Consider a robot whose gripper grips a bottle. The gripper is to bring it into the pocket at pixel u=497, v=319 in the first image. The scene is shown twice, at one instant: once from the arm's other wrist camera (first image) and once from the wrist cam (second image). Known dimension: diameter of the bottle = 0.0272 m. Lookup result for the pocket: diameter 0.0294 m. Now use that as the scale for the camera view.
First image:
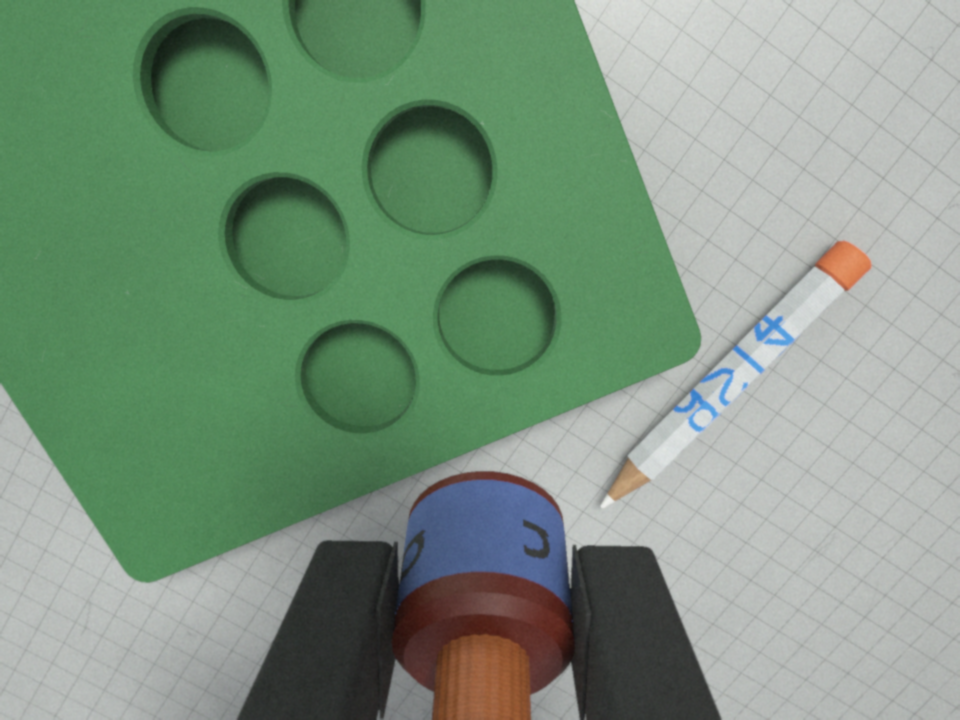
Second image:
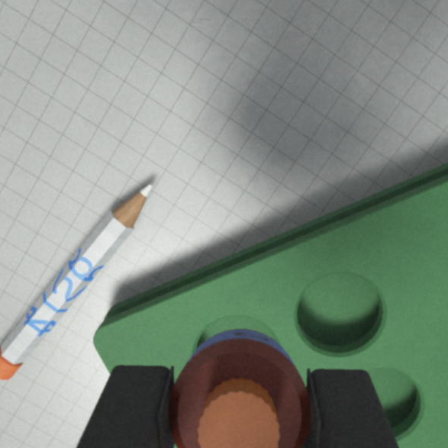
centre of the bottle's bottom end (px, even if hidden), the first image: (486, 517)
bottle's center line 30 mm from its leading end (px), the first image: (482, 678)
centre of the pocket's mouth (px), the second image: (237, 356)
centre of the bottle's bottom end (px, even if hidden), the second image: (240, 386)
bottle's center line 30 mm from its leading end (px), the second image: (239, 418)
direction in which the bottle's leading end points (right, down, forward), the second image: [0.02, 0.09, 1.00]
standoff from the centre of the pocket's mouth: 57.2 mm
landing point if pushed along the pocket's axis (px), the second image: (242, 295)
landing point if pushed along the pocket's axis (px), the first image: (488, 408)
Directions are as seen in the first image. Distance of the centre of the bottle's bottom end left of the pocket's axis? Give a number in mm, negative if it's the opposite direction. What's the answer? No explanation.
1.8
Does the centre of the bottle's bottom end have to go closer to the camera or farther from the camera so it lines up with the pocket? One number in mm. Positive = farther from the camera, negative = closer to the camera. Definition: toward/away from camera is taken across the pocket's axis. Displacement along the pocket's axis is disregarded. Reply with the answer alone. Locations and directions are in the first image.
-23.0
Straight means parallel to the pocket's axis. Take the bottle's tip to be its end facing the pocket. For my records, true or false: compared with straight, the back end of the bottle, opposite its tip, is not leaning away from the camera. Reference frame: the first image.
False
